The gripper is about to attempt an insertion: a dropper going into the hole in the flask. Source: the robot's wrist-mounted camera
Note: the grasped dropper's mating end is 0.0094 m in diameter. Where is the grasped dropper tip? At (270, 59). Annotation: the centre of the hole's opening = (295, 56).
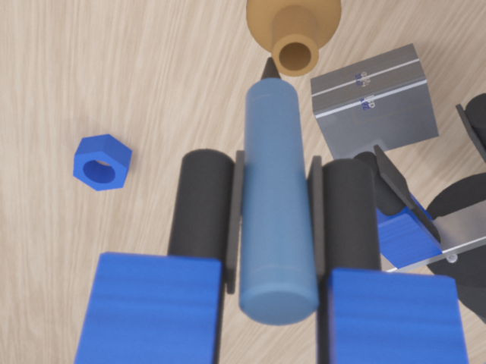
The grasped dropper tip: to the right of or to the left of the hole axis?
left

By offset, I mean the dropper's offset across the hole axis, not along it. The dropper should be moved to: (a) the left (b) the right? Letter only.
b

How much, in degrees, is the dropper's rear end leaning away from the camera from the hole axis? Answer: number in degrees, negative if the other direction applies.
+1

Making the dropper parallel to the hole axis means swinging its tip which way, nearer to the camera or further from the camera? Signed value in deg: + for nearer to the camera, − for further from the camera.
-1

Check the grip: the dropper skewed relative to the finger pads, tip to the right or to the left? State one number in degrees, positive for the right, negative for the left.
-2

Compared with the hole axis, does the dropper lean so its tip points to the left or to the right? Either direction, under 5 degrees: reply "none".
none

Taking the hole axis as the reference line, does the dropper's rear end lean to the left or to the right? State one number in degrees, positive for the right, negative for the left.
+2

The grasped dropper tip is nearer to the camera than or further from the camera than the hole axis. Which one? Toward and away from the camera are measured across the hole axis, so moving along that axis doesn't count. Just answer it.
nearer

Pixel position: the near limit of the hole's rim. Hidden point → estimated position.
(295, 42)

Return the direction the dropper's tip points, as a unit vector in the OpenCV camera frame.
[0.02, -0.72, 0.70]

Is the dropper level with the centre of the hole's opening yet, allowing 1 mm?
no

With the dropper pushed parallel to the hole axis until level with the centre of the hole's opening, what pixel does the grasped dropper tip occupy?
(270, 47)
